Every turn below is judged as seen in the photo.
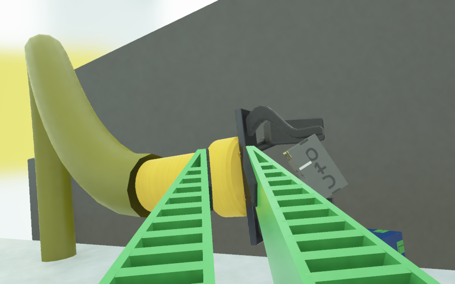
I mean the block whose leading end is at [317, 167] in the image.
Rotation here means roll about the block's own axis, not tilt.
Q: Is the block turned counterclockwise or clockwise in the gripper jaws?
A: Counterclockwise
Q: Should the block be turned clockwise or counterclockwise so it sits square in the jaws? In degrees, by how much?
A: Clockwise, 26 deg
